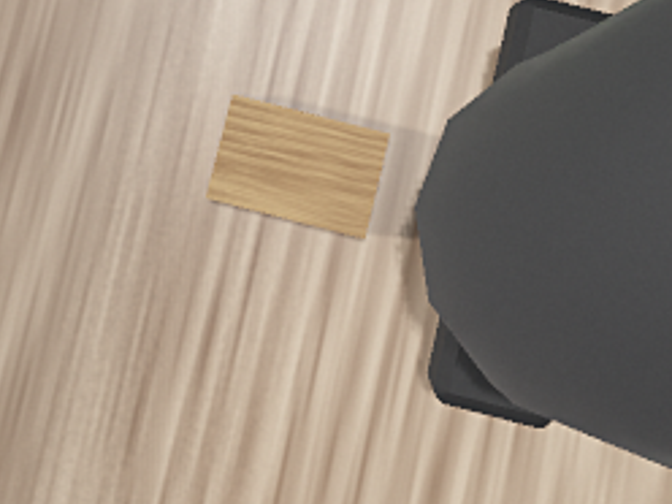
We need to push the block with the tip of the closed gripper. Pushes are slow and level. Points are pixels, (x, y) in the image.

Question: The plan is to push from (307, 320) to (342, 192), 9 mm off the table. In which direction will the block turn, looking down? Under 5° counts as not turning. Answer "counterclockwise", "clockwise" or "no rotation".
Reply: counterclockwise
